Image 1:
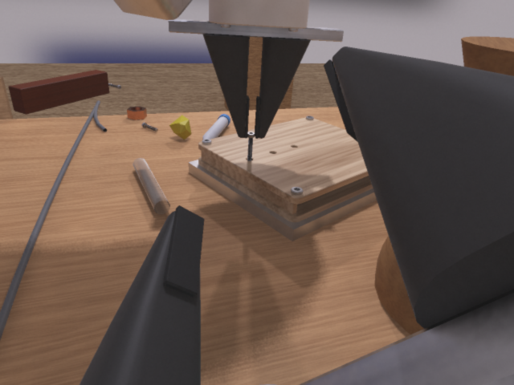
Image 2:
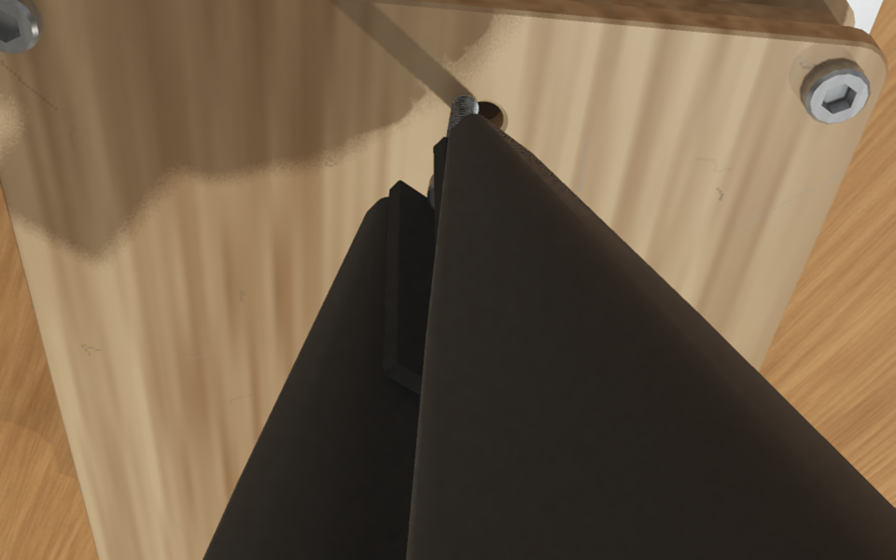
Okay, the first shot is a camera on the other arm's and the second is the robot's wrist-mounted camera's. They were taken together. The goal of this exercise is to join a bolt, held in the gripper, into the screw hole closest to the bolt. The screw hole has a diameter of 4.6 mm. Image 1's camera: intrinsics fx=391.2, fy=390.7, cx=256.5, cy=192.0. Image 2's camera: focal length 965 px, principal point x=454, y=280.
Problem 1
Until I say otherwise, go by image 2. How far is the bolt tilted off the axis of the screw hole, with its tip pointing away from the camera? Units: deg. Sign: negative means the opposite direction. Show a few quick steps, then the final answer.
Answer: If it were straight, the bolt would be seen about 31° from end-on
It's seen about 27° from end-on
Its tail end leans 31 - 27 = 4° toward the camera, so its tip points away from the camera
Final answer: +4
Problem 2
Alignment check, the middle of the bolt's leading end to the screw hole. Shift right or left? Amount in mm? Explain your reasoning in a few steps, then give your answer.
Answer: Tip at x=465, y=106, screw hole at x=482, y=121
Gap along the axis ≈ 0.3 mm
Pushed straight in, it lands at x=465, y=104
Its miss has a component of 17.4 px left
Scale that way ≈ 9.18 px/mm
Offset = 17.4 / 9.18 = 1.9 mm
Final answer: right, 1.9 mm
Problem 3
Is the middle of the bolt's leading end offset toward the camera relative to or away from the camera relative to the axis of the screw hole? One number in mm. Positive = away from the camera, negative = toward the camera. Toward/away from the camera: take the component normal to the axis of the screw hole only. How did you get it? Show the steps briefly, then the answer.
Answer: Image 2: tip at x=465, y=106, screw hole at x=482, y=121
Image 1: tip at x=249, y=160, screw hole at x=249, y=158
Let g be the gap along the axis, d the offset away from image 2's camera, and s the offset to the right in image 2
s ≈ -1.9 mm
In image 2 it looks -1.7 mm out along the axis: 0.53 g + 0.85 d + 0.01 s = -1.7
In image 1 it looks -0.9 mm out along the axis: 0.92 g + 0.3 d + 0.26 s = -0.9
Solving: g = 0.3 mm, d = -2.1 mm
Final answer: -2.1
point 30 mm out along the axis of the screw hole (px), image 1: x=252, y=113
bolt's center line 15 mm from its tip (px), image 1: x=250, y=138
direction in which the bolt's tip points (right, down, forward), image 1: [-0.06, 0.82, 0.56]
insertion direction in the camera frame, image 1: [-0.06, 0.88, 0.47]
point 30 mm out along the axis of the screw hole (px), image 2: x=490, y=307
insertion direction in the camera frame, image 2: [0.00, -0.66, 0.75]
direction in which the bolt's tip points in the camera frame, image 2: [0.07, -0.60, 0.80]
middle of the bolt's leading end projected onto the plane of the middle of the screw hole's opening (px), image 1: x=249, y=160
